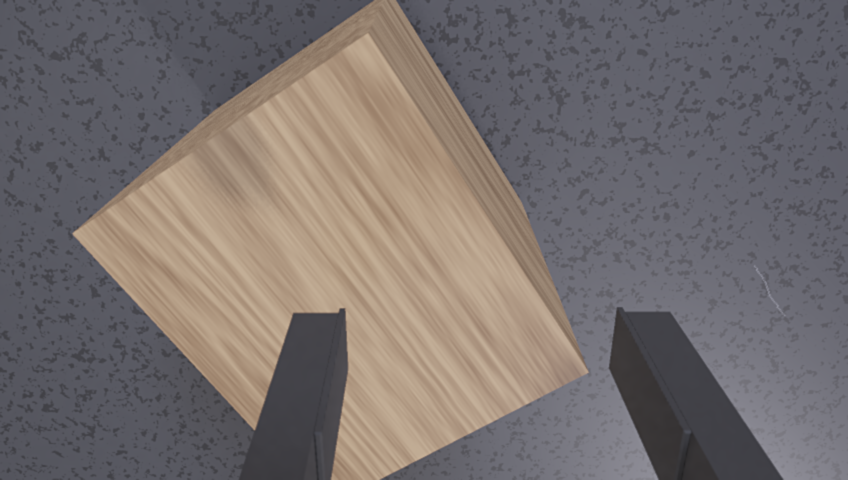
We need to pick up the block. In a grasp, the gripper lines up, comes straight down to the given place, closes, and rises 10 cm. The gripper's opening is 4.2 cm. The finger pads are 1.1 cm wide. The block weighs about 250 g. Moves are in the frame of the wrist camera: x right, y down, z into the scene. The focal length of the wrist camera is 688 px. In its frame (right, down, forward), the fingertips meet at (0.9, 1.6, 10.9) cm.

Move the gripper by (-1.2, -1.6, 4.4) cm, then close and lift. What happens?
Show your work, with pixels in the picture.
Open fingertips: (315, 235) and (504, 235)
Their height above the table: 5.9 cm
Way in: a finger hits the block at (527, 278).
Answer: A finger hits the block on the way in.

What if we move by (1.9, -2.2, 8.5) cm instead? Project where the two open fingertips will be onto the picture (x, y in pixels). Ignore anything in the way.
(446, 215) and (595, 215)
